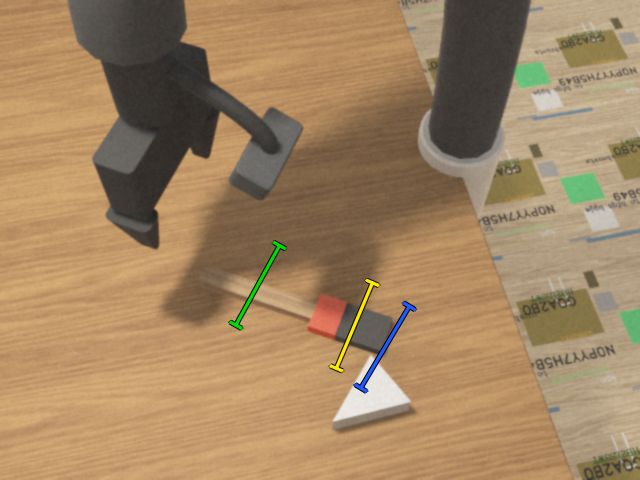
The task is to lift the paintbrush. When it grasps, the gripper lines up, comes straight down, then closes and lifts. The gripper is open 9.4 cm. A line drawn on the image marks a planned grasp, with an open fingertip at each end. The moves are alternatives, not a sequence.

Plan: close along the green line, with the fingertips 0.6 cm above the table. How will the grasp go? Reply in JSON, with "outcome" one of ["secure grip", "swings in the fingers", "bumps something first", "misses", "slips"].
{"outcome": "secure grip"}

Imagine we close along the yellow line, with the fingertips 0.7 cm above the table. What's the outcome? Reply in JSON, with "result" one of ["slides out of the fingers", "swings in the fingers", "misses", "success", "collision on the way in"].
{"result": "success"}
